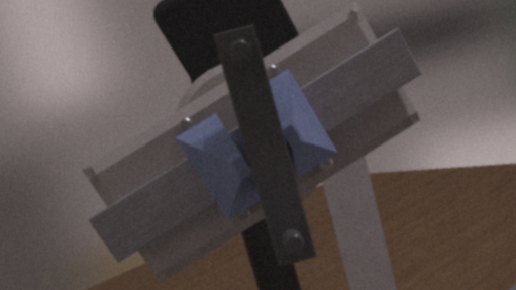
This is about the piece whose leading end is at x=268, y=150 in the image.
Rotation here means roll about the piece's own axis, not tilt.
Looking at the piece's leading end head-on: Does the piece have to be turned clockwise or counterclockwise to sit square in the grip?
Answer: Counterclockwise
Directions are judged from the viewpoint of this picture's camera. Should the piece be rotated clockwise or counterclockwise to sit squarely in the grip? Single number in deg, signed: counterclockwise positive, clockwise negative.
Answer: +16
